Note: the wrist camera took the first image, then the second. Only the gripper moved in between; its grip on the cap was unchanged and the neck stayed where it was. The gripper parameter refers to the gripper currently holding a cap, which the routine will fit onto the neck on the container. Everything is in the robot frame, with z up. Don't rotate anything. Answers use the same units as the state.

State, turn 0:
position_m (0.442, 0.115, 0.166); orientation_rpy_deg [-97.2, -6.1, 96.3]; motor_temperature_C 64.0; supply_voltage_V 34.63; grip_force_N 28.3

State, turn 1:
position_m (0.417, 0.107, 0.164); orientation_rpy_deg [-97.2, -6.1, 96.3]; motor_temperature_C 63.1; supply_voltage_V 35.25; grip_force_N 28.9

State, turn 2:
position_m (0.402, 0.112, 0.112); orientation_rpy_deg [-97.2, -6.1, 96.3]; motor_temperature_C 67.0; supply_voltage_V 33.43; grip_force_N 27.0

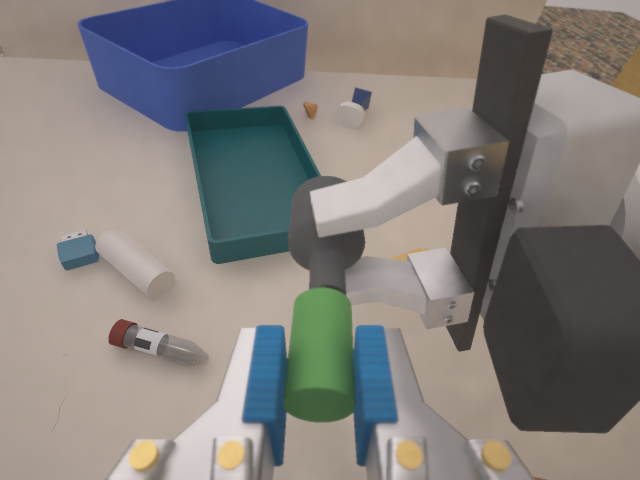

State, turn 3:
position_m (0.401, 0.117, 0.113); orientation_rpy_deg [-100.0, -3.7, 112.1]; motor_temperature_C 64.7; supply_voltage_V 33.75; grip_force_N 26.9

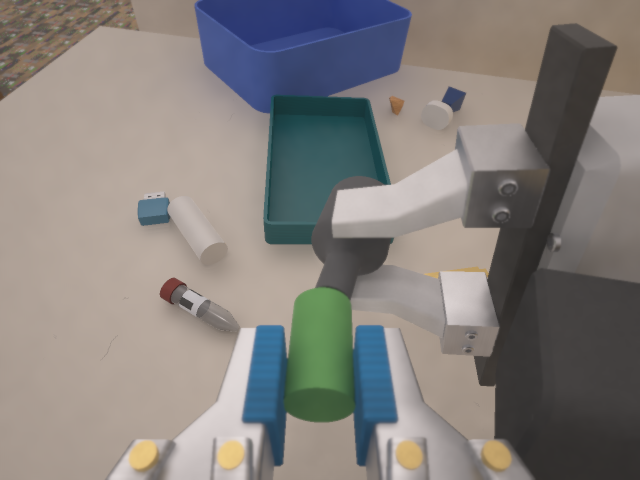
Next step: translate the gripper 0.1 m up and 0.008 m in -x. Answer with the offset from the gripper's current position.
(-0.008, 0.000, 0.100)
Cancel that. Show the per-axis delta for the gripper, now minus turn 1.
(-0.016, 0.010, -0.051)
